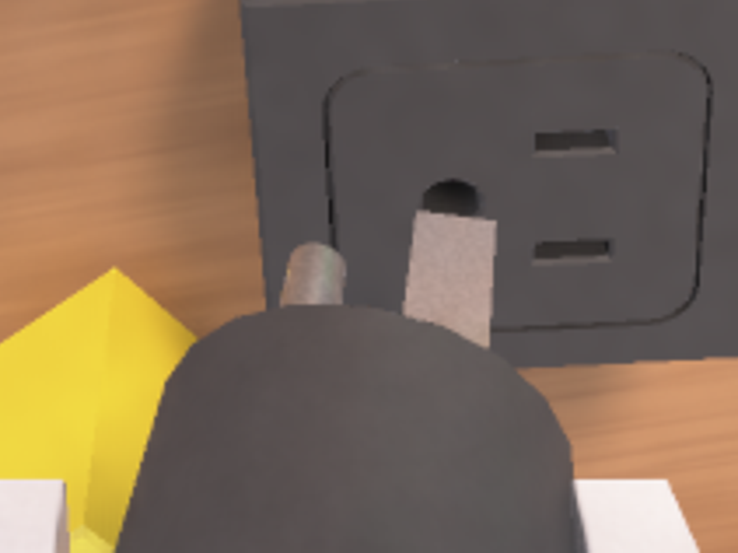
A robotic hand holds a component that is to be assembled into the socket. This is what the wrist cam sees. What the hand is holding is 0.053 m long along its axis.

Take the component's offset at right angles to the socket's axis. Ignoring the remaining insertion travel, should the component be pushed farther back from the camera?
Yes.
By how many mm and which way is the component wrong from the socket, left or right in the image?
11.8 mm left
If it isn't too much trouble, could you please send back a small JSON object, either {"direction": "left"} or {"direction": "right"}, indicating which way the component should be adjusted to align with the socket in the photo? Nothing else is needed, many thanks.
{"direction": "right"}
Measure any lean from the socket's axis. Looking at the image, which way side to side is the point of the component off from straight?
Right
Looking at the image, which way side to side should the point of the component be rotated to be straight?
Left
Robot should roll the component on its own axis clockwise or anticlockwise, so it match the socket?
anticlockwise
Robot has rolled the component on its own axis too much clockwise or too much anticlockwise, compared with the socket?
clockwise
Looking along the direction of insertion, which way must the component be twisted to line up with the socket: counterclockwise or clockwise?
counterclockwise
